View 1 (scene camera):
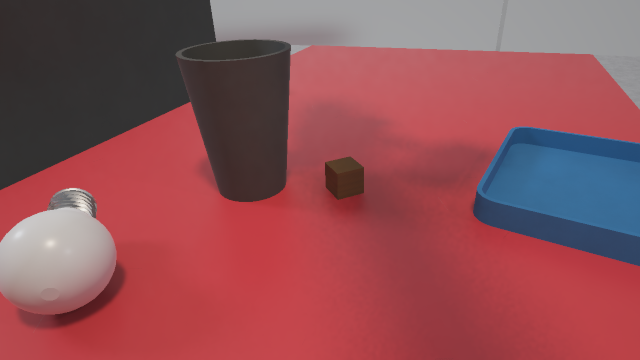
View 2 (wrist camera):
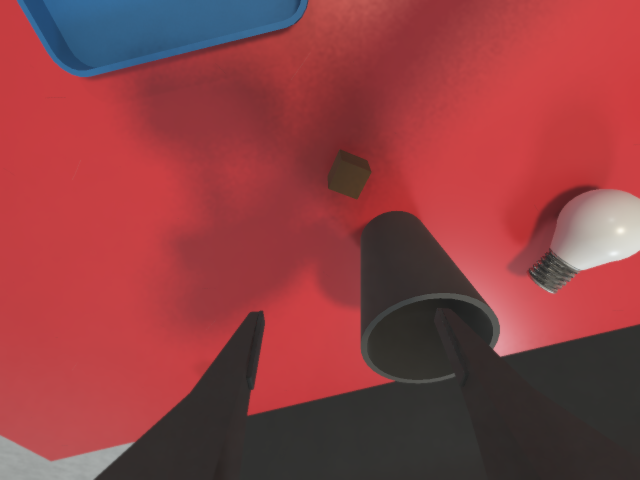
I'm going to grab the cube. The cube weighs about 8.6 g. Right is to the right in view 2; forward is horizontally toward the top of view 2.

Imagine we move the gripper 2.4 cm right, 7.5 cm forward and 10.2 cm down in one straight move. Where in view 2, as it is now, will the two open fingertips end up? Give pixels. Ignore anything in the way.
(327, 53) and (452, 50)

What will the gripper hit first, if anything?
Nothing
